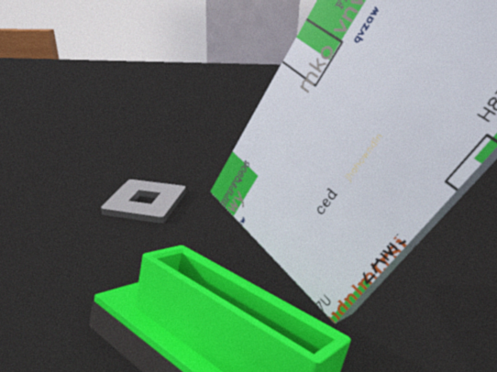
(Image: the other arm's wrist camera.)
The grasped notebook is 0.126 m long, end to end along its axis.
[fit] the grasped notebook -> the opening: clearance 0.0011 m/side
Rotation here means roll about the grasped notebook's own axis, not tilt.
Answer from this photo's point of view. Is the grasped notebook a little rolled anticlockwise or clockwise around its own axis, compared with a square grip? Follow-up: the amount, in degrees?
2° clockwise
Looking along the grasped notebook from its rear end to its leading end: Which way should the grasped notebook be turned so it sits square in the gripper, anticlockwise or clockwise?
anticlockwise
